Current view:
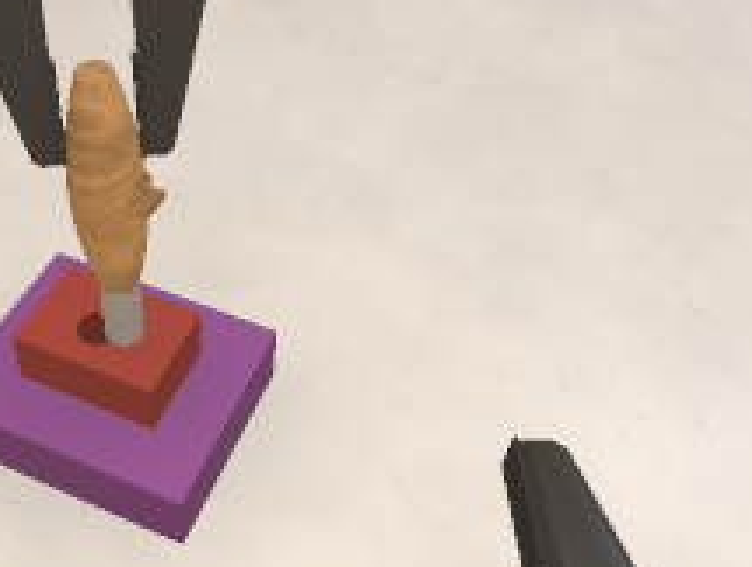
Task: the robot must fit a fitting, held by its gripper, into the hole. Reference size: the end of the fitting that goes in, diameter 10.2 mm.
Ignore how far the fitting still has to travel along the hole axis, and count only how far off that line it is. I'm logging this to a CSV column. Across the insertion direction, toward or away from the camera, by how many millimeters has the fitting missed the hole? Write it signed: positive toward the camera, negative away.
4
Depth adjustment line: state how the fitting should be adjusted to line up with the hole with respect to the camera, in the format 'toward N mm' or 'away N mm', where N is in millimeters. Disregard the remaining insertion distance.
away 4 mm
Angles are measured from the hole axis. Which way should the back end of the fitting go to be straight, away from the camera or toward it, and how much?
Toward the camera, 6 degrees.
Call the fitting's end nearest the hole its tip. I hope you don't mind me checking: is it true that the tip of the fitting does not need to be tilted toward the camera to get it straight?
Yes
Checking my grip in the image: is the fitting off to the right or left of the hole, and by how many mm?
Right, 7 mm
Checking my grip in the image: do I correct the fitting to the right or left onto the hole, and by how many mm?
Left, 7 mm
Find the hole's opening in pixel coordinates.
(98, 327)
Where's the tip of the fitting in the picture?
(125, 332)
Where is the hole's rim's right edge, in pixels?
(119, 324)
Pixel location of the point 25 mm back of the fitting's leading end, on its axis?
(117, 262)
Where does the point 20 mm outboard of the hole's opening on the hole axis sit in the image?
(91, 277)
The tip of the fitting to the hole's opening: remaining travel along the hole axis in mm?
1 mm
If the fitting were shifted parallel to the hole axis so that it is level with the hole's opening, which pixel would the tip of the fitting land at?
(125, 335)
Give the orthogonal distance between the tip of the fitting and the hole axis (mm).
8
